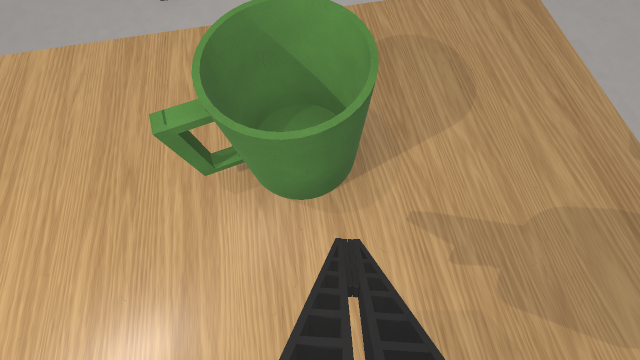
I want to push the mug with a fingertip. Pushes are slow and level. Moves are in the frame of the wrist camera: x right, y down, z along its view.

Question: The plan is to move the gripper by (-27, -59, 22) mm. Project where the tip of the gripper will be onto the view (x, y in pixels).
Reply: (296, 128)

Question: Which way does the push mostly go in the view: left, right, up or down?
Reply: up

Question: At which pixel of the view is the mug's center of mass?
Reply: (288, 124)

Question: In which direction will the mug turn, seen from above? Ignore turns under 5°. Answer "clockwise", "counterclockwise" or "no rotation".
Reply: no rotation

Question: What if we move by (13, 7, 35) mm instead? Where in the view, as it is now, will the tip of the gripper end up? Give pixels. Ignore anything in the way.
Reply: (361, 241)

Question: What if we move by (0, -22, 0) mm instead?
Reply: (347, 197)

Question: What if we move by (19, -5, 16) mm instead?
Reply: (379, 226)
